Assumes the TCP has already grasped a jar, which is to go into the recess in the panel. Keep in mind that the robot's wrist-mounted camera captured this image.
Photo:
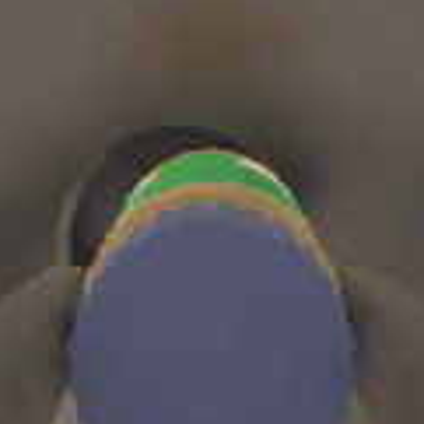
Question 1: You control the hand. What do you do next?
Move the jar 6.3 mm to the left and 3.2 mm toward the bottom of the picture. Then guide it straight in.
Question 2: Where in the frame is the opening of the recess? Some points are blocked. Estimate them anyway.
(177, 247)
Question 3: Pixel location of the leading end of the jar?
(211, 240)
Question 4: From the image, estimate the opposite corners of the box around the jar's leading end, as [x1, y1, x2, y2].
[130, 159, 291, 321]
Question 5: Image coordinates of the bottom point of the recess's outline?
(177, 357)
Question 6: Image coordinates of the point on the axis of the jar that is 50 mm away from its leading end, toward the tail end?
(211, 316)
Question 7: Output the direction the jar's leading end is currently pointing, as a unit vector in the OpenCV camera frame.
[0.00, 0.01, 1.00]
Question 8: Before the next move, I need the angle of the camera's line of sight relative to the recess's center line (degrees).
11°
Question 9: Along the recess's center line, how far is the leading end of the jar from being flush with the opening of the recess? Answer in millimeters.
Unclear from nearly end-on: probably 6 to 25 mm. A side view would settle it.
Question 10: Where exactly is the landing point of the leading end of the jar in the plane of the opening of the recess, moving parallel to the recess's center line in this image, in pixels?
(211, 230)
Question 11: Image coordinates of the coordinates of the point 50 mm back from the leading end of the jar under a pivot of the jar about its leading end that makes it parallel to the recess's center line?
(210, 317)
